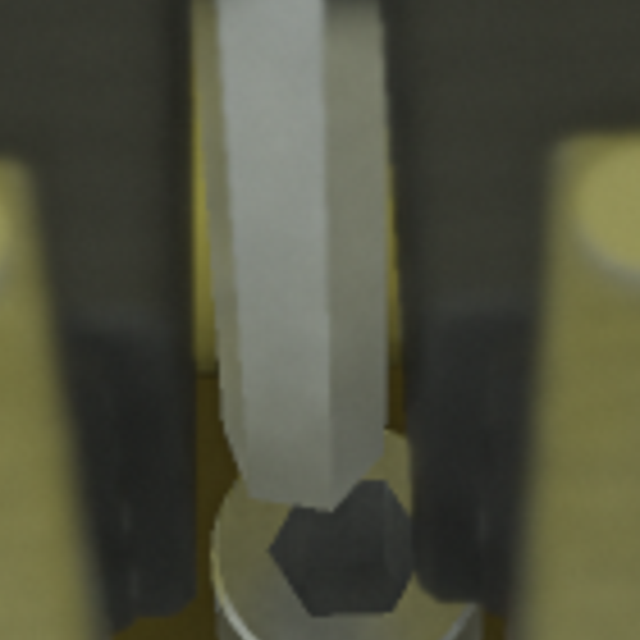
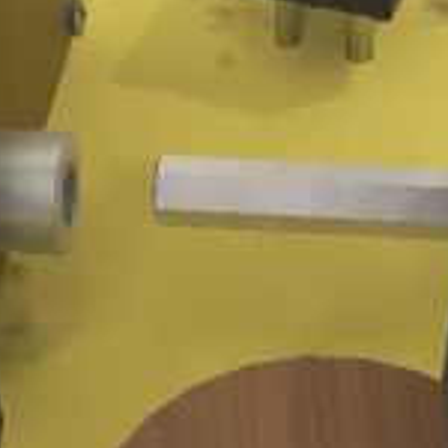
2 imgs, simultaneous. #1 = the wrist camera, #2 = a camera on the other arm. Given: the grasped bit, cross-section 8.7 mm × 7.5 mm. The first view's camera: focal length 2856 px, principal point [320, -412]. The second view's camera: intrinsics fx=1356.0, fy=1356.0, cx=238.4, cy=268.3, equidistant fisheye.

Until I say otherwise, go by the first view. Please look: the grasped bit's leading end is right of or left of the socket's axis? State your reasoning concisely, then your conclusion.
Tip at [304, 443], socket at [348, 547]
Gap along the axis ≈ 10.4 mm
Pushed straight in, it lands at [307, 534]
Its miss has a component of 40.9 px left
Scale that way ≈ 17.94 px/mm
Offset = 40.9 / 17.94 = 2.3 mm
So: left

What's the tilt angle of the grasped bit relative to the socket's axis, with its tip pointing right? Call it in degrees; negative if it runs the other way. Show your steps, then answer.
Tip at [304, 443]
30 mm back along its center line: [292, 125]
If it were straight, that would be at [292, 125]
The difference has a component of 0.0 px left
At about 21.88 px/mm, that's 0.0 / 21.88 = 0.0 mm
Its tail end leans asin(0.0 / 30) = 0° that way
So: 0

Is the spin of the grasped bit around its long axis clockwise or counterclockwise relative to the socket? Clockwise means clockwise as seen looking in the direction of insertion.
clockwise

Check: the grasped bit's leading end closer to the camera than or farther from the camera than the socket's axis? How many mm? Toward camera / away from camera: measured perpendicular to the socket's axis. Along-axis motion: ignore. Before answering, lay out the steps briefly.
The first view: tip at [304, 443], socket at [348, 547]
The second view: tip at [156, 190], socket at [69, 193]
Let g be the gap along the axis, d the offset away from the first view's camera, and s the offset to the right in the first view
s ≈ -2.3 mm
In the first view it looks 5.3 mm out along the axis: 0.44 g + 0.9 d + 0.01 s = 5.3
In the second view it looks 10.7 mm out along the axis: 0.98 g + 0.13 d - 0.15 s = 10.7
Solving: g = 10.5 mm, d = 0.8 mm
So: 0.8 mm farther
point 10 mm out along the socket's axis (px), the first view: [347, 460]
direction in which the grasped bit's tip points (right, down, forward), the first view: [0.01, 0.70, 0.72]
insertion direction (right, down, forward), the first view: [0.01, 0.70, 0.72]
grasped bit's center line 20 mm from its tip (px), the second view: [318, 198]
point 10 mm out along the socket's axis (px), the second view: [149, 197]
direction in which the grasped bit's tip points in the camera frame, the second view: [-1.00, -0.05, 0.07]
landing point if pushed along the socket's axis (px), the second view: [73, 186]
